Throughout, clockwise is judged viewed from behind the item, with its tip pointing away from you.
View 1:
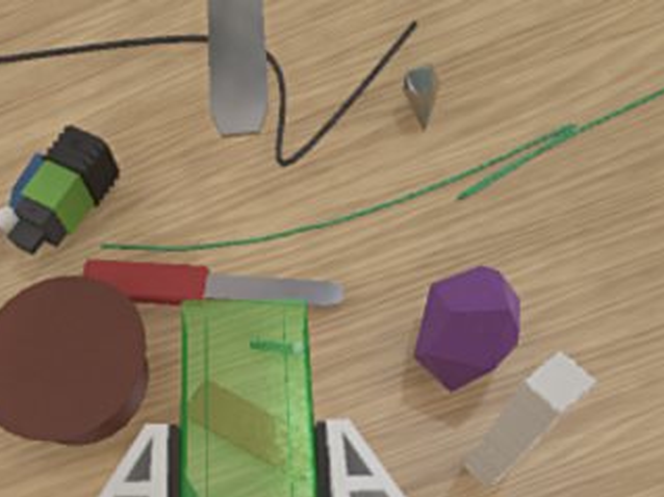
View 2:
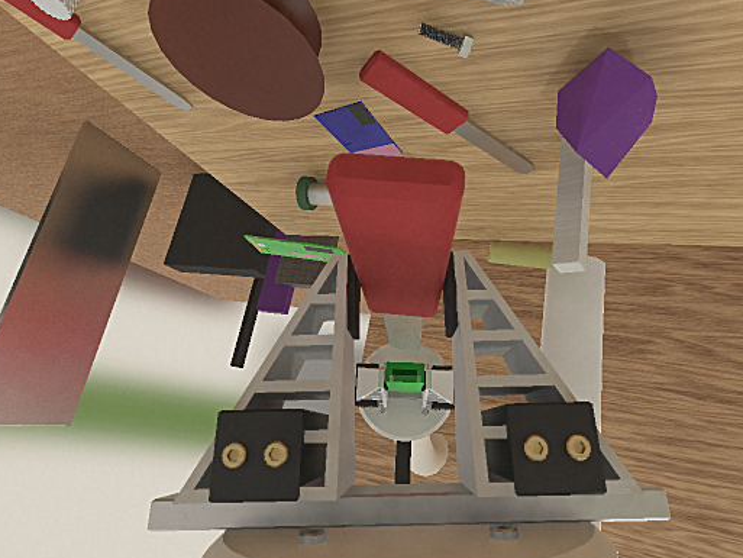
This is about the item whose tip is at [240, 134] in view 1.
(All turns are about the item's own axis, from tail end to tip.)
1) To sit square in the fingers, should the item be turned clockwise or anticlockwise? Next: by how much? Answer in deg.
anticlockwise, 7°

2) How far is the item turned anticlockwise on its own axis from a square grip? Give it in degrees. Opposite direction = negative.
-7

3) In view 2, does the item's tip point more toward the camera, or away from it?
away
